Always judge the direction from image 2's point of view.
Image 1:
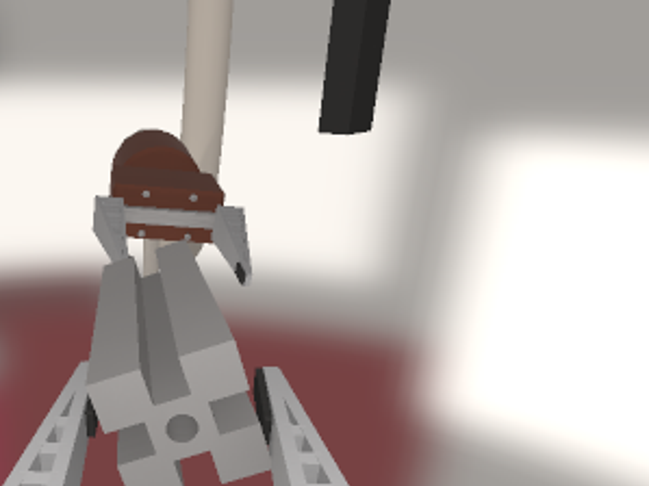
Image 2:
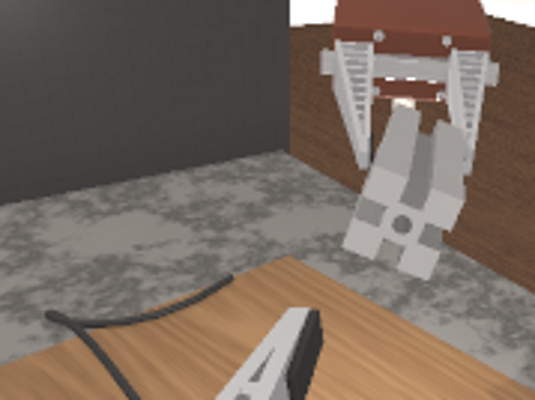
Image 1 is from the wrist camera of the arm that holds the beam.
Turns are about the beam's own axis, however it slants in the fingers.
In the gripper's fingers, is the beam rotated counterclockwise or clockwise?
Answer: clockwise

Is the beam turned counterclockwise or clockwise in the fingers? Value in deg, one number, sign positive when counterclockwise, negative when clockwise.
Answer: -18
